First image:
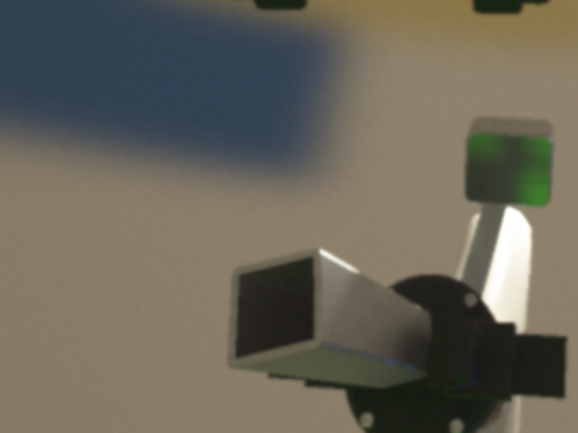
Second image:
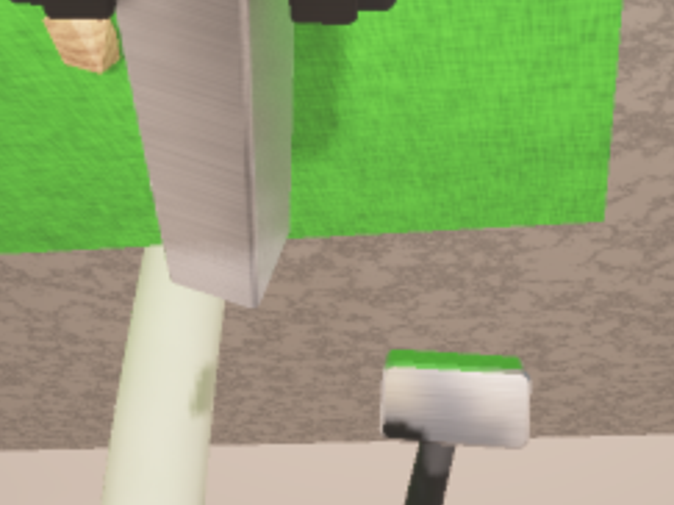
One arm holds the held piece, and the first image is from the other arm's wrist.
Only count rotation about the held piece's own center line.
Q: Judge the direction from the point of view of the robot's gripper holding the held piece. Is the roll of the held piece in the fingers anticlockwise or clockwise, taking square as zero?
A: Clockwise
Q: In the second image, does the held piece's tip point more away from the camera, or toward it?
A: Away
